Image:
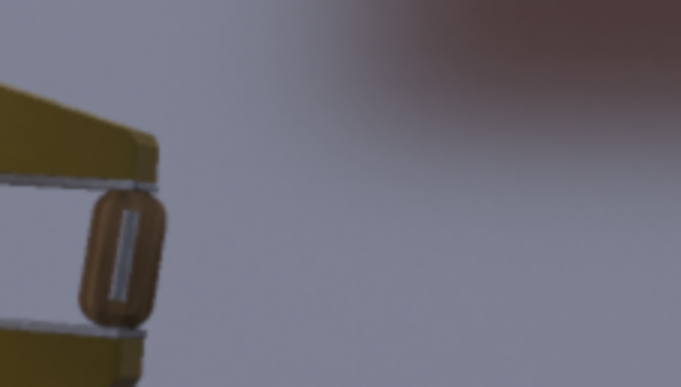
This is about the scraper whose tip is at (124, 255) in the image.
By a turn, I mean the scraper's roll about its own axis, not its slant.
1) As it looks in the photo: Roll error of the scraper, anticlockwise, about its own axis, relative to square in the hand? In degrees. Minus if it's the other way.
-5
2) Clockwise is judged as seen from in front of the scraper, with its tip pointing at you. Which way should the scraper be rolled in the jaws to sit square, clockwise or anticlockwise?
Anticlockwise
